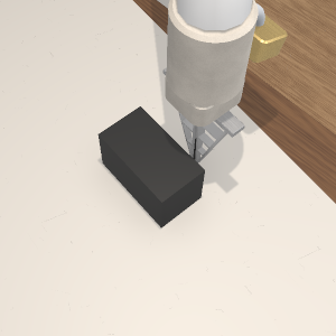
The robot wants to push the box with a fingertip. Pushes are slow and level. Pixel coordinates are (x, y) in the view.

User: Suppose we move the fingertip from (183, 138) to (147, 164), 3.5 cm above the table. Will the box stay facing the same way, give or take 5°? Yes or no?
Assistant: Yes
